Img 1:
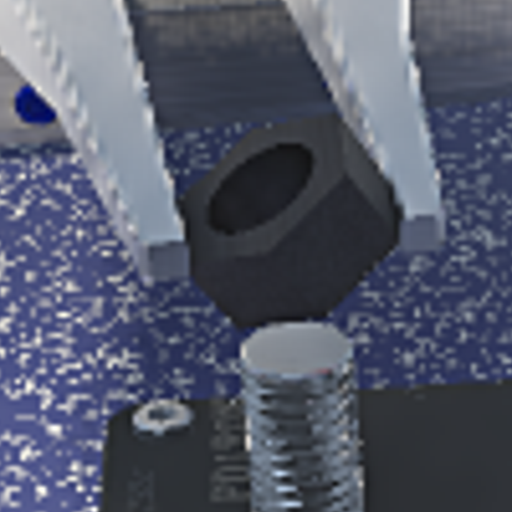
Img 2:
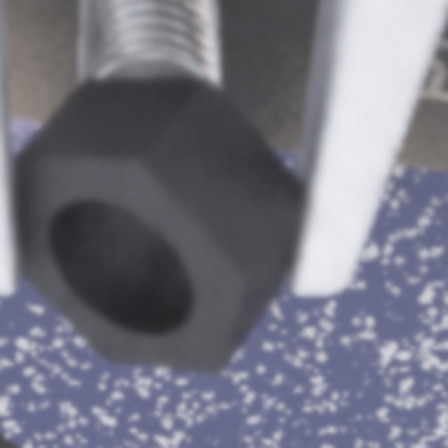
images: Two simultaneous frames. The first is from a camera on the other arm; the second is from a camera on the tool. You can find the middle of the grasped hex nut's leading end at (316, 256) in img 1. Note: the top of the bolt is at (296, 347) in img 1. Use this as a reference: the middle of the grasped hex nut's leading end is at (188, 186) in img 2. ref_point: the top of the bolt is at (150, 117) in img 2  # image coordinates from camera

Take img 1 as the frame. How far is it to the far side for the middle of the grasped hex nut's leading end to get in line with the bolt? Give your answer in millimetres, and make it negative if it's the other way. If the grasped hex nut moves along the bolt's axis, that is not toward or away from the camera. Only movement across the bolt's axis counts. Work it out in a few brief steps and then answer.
Img 1: leading end at (316, 256), bolt at (296, 347)
Img 2: leading end at (188, 186), bolt at (150, 117)
Let g be the gap along the axis, d the offset away from img 1's camera, and s the offset to the right in img 1
s ≈ 2.1 mm
In img 1 it looks 7.7 mm out along the axis: 0.87 g + 0.5 d = 7.7
In img 2 it looks 4.2 mm out along the axis: 0.58 g - 0.8 d + 0.15 s = 4.2
Solving: g = 8.2 mm, d = 1.1 mm
Answer: -1.1
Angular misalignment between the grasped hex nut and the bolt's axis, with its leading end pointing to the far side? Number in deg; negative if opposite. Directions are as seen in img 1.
+9
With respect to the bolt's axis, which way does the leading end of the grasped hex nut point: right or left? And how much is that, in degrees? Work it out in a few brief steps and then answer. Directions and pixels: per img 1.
Leading end at (316, 256)
10 mm back along its center line: (249, 175)
If it were straight, that would be at (309, 149)
The difference has a component of 61.1 px left
At about 12.3 px/mm, that's 61.1 / 12.3 = 5.0 mm
Its rear end leans asin(5.0 / 10) = 30° that way, so its leading end points right
Answer: right, 30°
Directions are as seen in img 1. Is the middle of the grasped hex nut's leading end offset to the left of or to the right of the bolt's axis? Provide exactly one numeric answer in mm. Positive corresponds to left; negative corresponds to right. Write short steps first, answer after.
Leading end at (316, 256), bolt at (296, 347)
Gap along the axis ≈ 8.2 mm
Pushed straight on, it lands at (321, 339)
Its miss has a component of 25.0 px right
Scale that way ≈ 11.71 px/mm
Offset = 25.0 / 11.71 = 2.1 mm
Answer: -2.1
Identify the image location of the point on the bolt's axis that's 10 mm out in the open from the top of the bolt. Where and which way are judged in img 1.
(289, 245)
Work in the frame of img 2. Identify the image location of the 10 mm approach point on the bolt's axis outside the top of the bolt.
(152, 214)
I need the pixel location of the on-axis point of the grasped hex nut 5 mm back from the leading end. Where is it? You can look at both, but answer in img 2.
(148, 234)
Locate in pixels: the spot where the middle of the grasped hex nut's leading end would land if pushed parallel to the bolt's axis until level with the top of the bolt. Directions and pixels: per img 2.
(184, 107)
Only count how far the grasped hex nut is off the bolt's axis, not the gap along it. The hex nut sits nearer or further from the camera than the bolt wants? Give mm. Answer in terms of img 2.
Nearer, 0.7 mm.
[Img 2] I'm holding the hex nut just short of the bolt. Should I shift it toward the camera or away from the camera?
I should shift it away from the camera.
